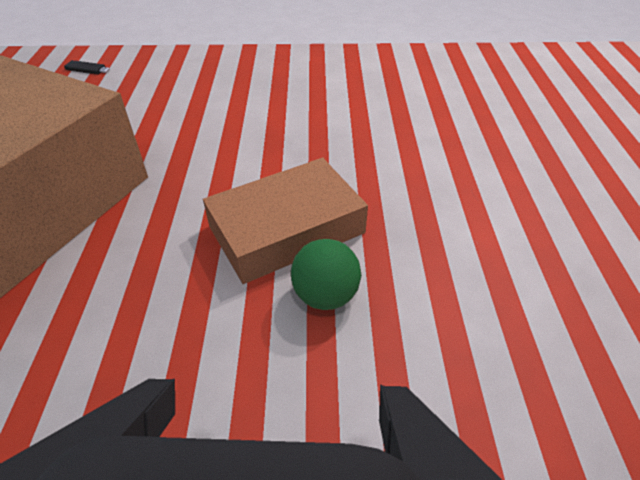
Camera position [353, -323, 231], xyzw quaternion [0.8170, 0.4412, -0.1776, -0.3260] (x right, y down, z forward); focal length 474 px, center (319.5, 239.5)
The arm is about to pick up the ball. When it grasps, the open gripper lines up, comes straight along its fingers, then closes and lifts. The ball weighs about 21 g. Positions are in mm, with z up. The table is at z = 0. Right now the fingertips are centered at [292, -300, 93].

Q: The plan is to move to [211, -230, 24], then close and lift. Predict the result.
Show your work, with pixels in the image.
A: Open fingertips: [267, 273] and [377, 276]
Their height above the table: 24 mm
Way in: clear.
The fingers overlap it by 15 mm from their tips.
Width at the pads: 38 mm
Once gripped, the pads press on it about 15° from head-on.
Weight: about 21 g
Center of mass: [326, 274]
The pads can hold that.
Answer: It's held firmly, and lifts cleanly.

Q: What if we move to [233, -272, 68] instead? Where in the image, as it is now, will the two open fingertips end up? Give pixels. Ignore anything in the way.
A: [199, 282] and [341, 286]

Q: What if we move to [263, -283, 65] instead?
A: [204, 348] and [360, 352]

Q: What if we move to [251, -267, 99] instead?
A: [214, 255] and [381, 259]

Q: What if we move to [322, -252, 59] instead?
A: [355, 436] and [529, 442]

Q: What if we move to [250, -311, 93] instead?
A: [100, 317] and [279, 322]

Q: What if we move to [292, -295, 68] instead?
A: [204, 422] and [383, 428]

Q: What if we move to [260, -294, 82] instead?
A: [163, 333] and [334, 338]
